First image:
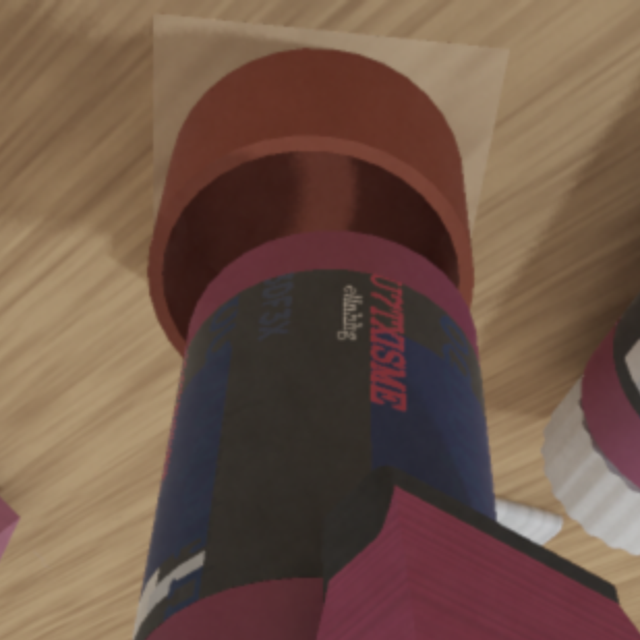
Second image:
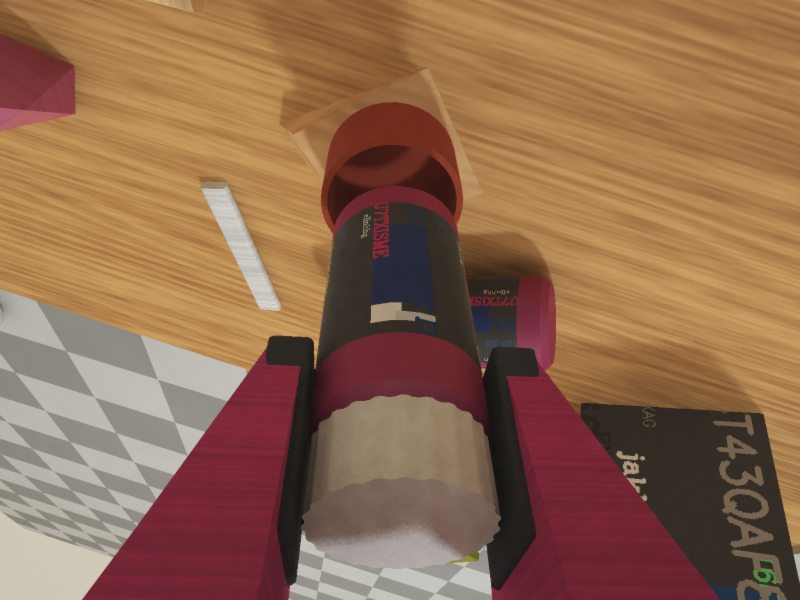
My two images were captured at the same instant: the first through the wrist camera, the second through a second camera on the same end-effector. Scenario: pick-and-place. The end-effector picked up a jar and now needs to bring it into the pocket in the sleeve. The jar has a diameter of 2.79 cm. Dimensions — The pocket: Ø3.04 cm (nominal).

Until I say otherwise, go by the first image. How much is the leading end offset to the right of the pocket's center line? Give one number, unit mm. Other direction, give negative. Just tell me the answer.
2
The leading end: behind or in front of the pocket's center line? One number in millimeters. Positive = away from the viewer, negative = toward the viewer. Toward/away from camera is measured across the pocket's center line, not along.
1
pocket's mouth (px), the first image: (310, 287)
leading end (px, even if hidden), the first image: (332, 345)
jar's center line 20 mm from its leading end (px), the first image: (327, 484)
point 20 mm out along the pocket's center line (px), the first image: (302, 411)
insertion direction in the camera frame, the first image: [0.04, -0.68, 0.73]
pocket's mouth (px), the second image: (392, 205)
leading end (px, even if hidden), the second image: (395, 235)
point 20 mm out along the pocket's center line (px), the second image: (392, 257)
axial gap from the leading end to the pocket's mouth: 9 mm
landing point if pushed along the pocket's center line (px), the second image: (395, 213)
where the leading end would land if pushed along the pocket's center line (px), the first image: (334, 292)
